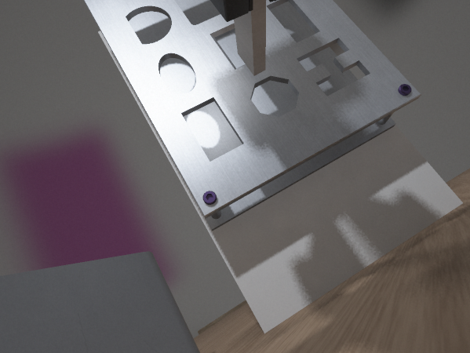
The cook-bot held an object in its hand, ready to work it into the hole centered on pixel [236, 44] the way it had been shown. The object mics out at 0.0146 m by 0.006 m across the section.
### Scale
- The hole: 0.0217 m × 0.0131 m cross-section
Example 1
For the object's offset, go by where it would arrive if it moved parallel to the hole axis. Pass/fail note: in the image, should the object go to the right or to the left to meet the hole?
To the left
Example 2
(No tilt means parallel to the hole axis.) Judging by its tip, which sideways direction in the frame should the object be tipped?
Left
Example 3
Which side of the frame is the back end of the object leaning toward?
Left
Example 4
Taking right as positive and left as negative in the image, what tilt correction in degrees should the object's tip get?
-3°
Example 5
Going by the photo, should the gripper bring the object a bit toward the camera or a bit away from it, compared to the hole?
A bit away from the camera, 13.7 mm.
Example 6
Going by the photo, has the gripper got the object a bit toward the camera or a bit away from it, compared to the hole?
A bit toward the camera, 13.7 mm.
